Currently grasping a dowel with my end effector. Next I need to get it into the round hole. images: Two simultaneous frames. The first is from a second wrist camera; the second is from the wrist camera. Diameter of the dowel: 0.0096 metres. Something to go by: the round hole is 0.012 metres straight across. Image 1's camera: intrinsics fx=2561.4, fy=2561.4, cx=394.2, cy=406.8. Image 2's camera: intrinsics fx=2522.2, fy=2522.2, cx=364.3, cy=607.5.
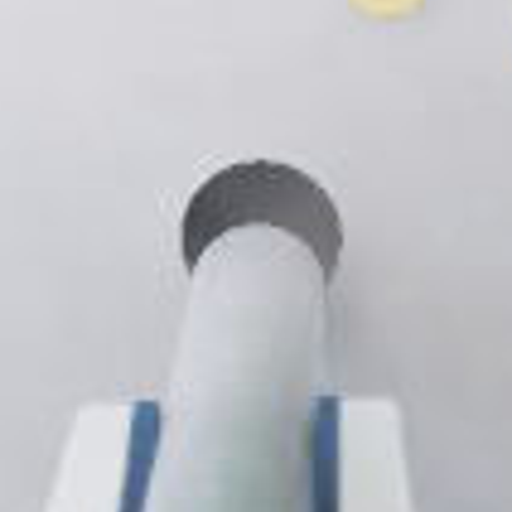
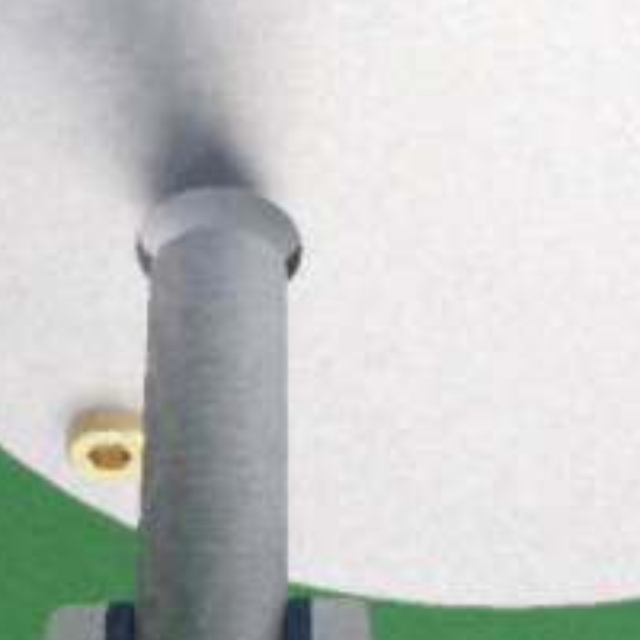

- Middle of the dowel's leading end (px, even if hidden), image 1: (259, 283)
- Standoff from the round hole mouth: 3.7 mm
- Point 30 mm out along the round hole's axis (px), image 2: (212, 579)
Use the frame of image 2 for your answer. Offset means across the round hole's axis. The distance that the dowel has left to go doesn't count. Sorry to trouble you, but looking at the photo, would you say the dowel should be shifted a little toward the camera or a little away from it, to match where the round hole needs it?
away
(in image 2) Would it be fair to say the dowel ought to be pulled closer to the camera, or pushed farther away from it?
pushed
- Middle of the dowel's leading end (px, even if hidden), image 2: (218, 263)
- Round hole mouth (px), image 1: (261, 239)
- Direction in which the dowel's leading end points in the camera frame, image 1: [-0.01, -0.35, 0.94]
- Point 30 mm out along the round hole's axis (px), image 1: (243, 374)
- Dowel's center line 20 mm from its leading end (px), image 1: (247, 375)
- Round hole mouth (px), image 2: (219, 249)
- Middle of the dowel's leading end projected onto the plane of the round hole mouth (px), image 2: (219, 226)
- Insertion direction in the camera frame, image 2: [-0.02, -0.79, 0.61]
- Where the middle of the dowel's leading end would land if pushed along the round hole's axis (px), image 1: (261, 268)
